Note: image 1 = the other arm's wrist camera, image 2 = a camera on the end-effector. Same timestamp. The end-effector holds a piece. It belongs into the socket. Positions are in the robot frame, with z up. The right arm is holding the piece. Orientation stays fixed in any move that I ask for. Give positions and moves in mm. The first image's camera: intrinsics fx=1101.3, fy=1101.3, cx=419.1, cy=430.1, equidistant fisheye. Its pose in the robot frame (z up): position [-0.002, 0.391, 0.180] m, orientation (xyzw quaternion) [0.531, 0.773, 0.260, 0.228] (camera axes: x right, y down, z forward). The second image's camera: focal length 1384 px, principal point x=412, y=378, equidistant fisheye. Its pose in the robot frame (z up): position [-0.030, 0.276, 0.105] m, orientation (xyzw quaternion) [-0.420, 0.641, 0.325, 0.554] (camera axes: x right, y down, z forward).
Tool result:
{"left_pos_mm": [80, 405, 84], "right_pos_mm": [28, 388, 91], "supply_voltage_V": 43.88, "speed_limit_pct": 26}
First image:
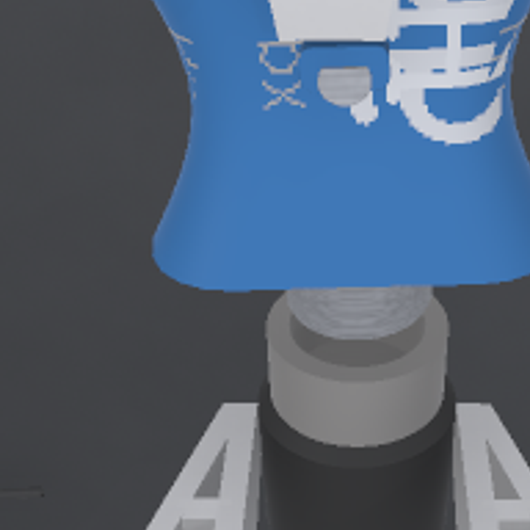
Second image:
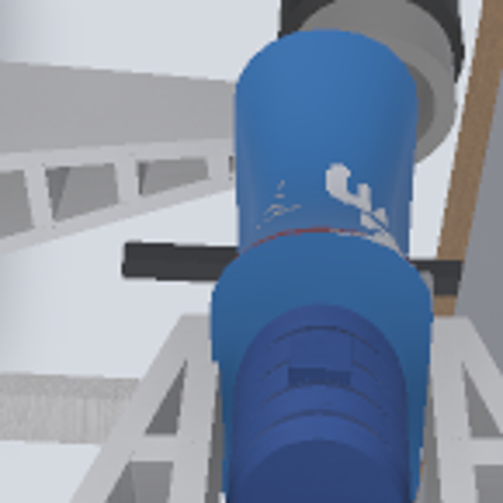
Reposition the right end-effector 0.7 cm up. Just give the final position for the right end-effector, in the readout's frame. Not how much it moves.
[28, 388, 98]

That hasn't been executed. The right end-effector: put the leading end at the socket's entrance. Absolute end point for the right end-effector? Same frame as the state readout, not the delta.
[35, 389, 86]
